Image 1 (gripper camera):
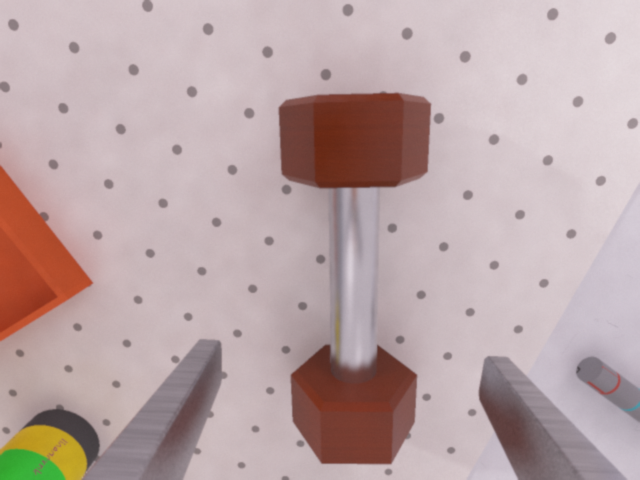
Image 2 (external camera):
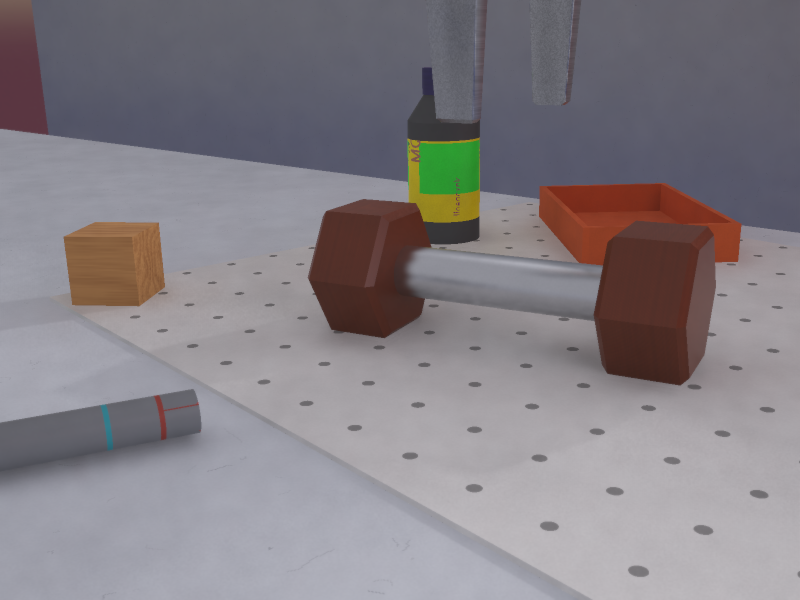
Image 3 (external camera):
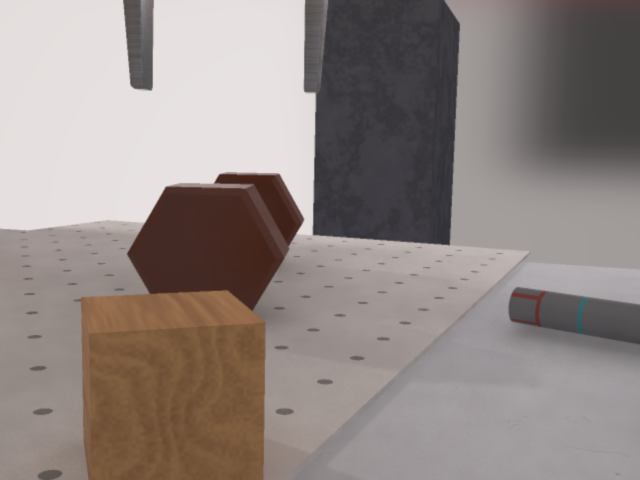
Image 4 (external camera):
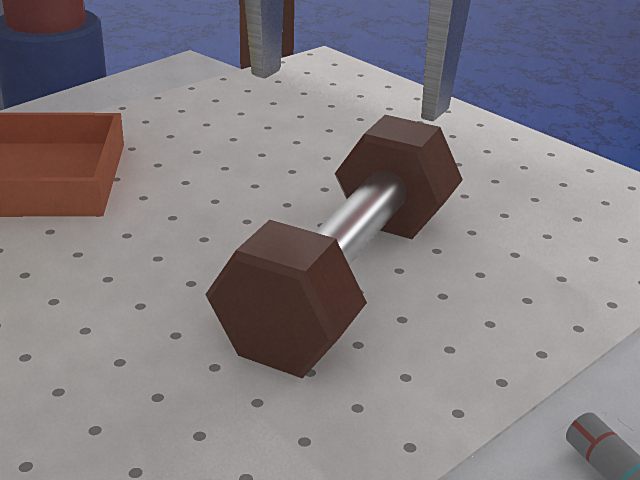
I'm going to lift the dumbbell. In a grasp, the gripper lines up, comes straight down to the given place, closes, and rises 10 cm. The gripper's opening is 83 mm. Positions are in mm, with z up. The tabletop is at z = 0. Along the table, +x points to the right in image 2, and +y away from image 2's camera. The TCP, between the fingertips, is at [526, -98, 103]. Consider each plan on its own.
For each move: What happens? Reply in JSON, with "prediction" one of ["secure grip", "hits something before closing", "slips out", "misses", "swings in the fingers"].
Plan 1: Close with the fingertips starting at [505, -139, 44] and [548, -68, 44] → {"prediction": "misses"}
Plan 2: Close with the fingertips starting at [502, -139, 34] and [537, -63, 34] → {"prediction": "slips out"}
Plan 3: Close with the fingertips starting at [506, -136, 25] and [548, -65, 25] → {"prediction": "secure grip"}
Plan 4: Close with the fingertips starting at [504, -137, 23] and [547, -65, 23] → {"prediction": "secure grip"}
